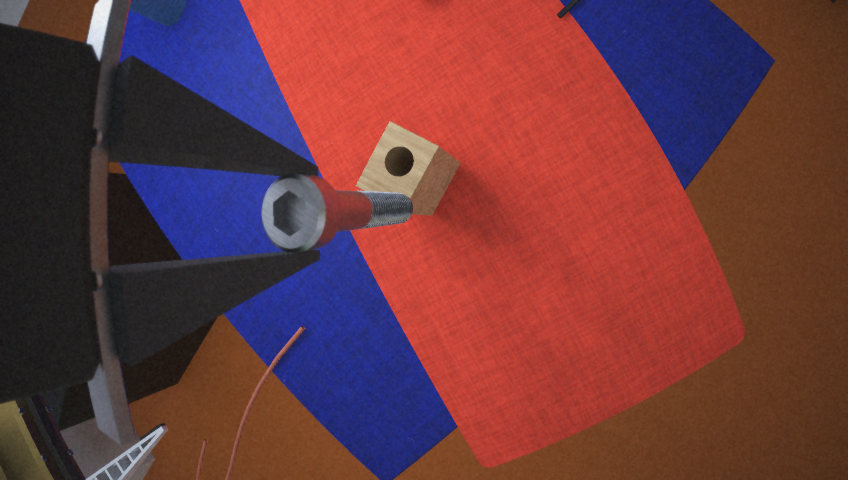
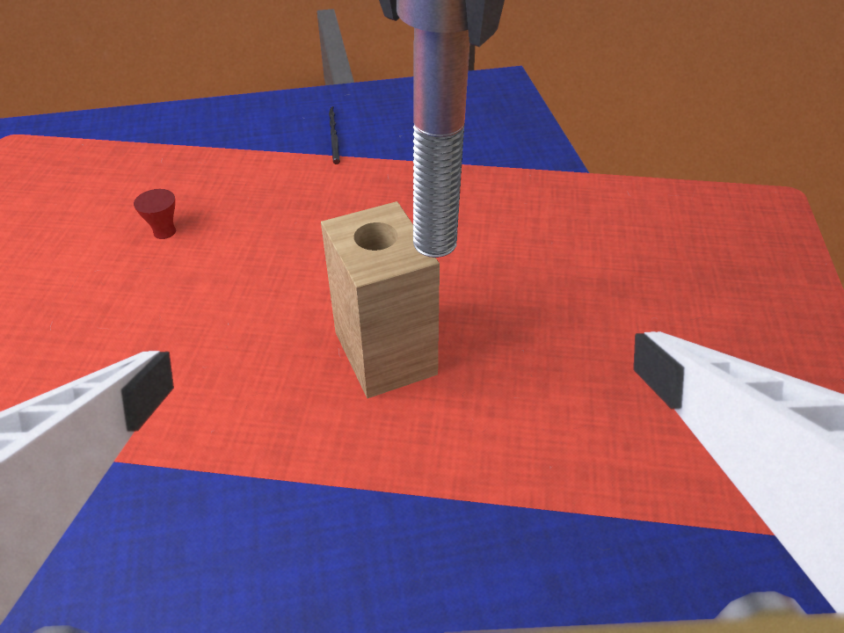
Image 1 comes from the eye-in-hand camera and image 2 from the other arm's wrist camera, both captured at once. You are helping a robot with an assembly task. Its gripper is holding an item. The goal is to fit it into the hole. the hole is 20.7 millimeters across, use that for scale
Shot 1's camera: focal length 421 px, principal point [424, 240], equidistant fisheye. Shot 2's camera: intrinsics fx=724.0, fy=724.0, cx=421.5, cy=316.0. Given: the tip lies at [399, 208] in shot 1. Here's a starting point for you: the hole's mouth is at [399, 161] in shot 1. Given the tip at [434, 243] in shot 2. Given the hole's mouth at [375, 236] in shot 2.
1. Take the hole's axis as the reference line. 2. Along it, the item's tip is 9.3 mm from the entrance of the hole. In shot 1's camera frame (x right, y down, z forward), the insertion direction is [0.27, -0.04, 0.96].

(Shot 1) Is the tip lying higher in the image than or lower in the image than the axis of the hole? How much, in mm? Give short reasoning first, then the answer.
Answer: Tip at [399, 208], hole at [399, 161]
Gap along the axis ≈ 9.3 mm
Pushed straight in, it lands at [403, 208]
Its miss has a component of 44.6 px toward the bottom of the picture
Scale that way ≈ 1.5 px/mm
Offset = 44.6 / 1.5 = 29.7 mm
So: 29.7 mm lower
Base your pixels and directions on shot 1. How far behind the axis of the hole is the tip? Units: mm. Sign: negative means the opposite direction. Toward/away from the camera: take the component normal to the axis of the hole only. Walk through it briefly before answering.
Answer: Shot 1: tip at [399, 208], hole at [399, 161]
Shot 2: tip at [434, 243], hole at [375, 236]
Let g be the gap along the axis, d the offset away from shot 1's camera, and s the offset downward in shot 1
s ≈ 29.8 mm
In shot 1 it looks -12.1 mm out along the axis: 0.35 g + 0.93 d - 0.14 s = -12.1
In shot 2 it looks -4.7 mm out along the axis: 0.78 g - 0.33 d - 0.54 s = -4.7
Solving: g = 9.5 mm, d = -12.1 mm
So: -12.1
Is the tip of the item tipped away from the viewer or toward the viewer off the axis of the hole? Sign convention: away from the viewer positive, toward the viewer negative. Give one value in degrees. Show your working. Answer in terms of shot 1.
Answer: If it were straight, the item would be seen about 19° from end-on
It's seen about 21° from end-on
Its tail end leans 21 - 19 = 2° away from the viewer, so its tip points toward the viewer
So: -2
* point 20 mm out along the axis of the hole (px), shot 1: [388, 156]
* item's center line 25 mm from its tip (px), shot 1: [384, 208]
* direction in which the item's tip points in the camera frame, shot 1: [0.30, -0.09, 0.95]
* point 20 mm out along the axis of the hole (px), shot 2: [373, 201]
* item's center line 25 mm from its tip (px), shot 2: [436, 199]
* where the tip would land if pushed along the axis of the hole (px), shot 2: [434, 259]
